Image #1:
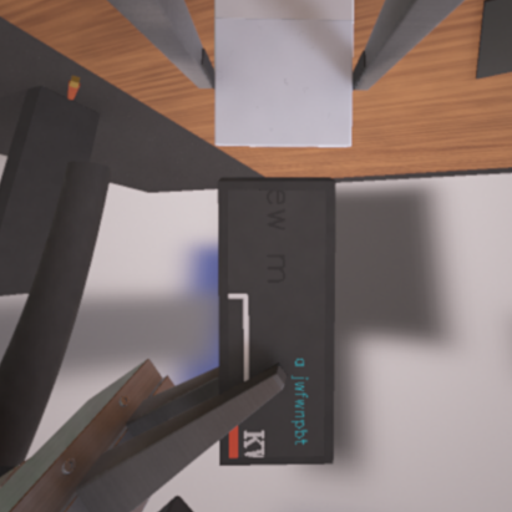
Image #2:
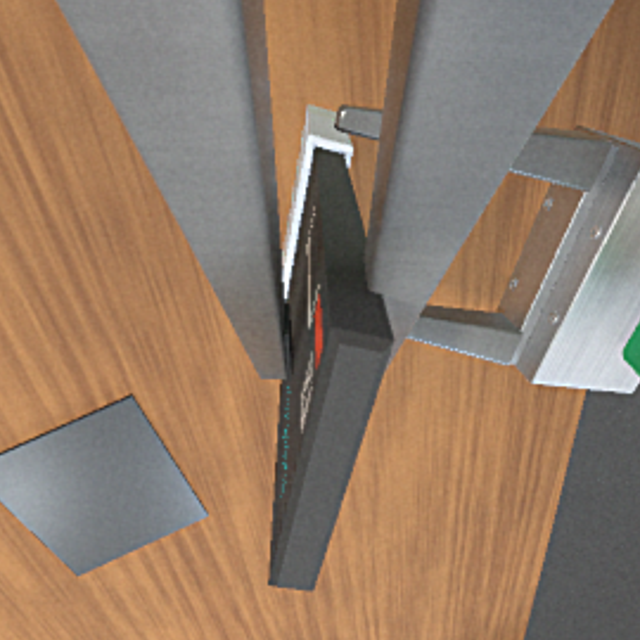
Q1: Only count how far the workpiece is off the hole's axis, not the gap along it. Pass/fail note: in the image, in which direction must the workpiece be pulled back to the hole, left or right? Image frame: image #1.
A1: Right
